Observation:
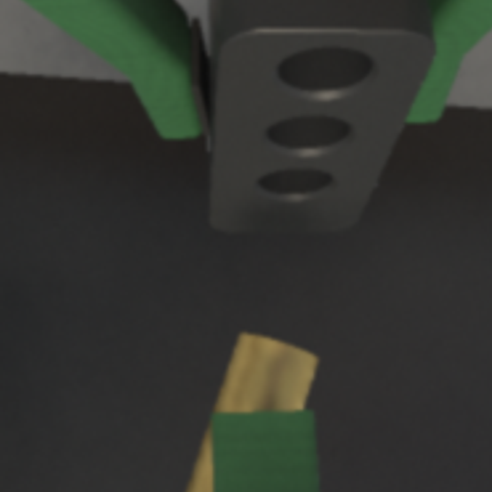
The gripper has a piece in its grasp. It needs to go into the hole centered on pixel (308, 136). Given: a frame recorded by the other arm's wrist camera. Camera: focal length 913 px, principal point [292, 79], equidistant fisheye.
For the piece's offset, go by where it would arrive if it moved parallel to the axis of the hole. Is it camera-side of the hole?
No.
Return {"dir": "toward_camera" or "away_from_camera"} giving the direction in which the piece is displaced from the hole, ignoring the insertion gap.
{"dir": "away_from_camera"}
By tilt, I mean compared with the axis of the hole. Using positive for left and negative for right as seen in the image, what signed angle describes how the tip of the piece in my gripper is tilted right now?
-20°
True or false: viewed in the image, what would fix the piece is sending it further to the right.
True
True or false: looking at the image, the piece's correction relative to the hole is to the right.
True
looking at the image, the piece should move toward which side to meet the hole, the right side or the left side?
the right side
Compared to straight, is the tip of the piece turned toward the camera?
Yes
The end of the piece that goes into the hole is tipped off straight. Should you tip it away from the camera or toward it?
away
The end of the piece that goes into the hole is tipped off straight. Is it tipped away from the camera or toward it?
toward
